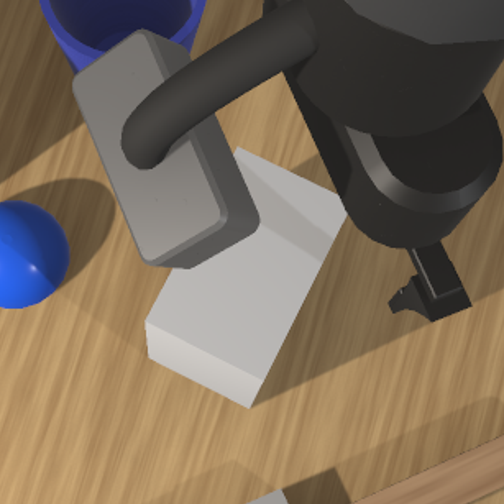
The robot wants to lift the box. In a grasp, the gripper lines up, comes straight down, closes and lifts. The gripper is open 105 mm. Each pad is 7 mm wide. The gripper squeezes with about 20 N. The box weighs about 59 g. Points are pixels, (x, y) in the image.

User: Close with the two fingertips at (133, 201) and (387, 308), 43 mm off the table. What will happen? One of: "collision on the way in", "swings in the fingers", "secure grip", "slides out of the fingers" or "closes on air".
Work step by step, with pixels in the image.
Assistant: Way in: clear.
The fingers overlap it by 27 mm from their tips.
Width at the pads: 46 mm
Once gripped, the pads press on it head-on.
Weight: about 59 g
Center of mass: (243, 285), 12 mm horizontally from the middle of where it's gripped
The pads can hold that.
Answer: secure grip
